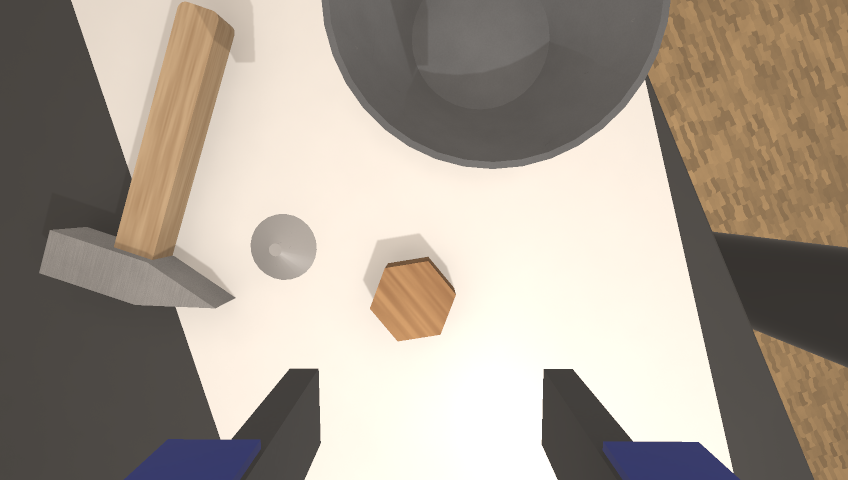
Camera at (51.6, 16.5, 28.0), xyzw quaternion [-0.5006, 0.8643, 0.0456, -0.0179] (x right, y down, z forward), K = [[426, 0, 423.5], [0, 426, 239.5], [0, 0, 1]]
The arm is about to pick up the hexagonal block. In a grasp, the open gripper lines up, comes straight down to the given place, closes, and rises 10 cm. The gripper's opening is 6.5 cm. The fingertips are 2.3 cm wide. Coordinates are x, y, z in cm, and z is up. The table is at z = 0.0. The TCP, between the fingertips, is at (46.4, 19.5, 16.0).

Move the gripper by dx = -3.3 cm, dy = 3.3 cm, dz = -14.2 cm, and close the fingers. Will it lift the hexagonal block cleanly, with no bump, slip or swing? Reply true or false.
false
